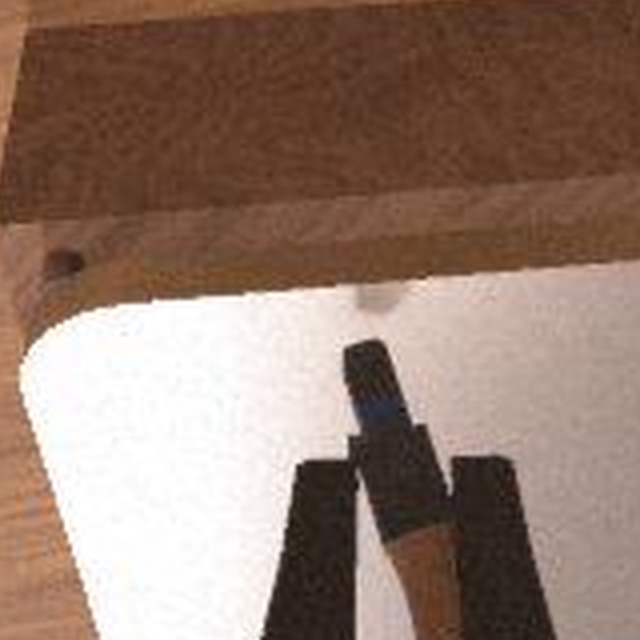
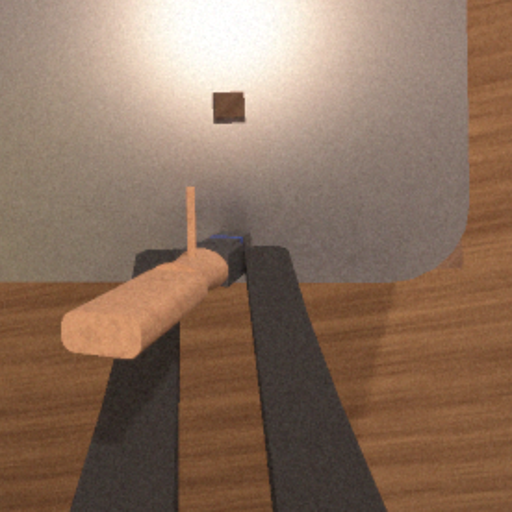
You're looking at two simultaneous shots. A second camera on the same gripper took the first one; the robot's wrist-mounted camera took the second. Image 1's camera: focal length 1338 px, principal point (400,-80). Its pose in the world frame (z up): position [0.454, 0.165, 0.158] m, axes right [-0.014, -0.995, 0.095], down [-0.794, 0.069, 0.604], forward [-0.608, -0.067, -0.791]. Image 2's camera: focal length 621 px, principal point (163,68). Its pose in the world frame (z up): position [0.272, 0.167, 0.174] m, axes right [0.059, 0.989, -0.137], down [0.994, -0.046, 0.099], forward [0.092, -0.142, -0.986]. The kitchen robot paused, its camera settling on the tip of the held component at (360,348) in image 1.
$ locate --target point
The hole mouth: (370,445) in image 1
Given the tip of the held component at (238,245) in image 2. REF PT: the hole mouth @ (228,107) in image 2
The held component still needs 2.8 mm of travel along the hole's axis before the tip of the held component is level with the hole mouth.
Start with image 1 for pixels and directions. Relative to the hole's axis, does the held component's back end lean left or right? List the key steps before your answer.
Tip at (360,348)
30 mm back along its center line: (444,609)
If it were straight, that would be at (381,600)
The difference has a component of 63.6 px right
At about 9.62 px/mm, that's 63.6 / 9.62 = 6.6 mm
Its back end leans asin(6.6 / 30) = 13° that way, so its tip points left
So: right
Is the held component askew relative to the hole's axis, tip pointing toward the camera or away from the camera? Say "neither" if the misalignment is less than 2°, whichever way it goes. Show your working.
If it were straight, the held component would be seen about 55° from end-on
It's seen about 68° from end-on
Its back end leans 68 - 55 = 13° away from the camera, so its tip points toward the camera
So: toward
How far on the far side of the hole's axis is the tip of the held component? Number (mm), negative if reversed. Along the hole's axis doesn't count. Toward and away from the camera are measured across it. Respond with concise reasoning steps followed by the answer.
Tip at (360,348), hole at (370,445)
Gap along the axis ≈ 2.8 mm
Pushed straight in, it lands at (358,329)
Its miss has a component of 116.3 px toward the camera
Scale that way ≈ 4.57 px/mm
Offset = 116.3 / 4.57 = 25.4 mm
So: -25.4
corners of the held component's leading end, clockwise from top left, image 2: (227,233), (248,234), (249,256), (228,255)
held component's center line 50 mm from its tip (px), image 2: (124,318)
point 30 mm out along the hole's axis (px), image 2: (221,142)
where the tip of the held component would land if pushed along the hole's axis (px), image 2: (238,239)
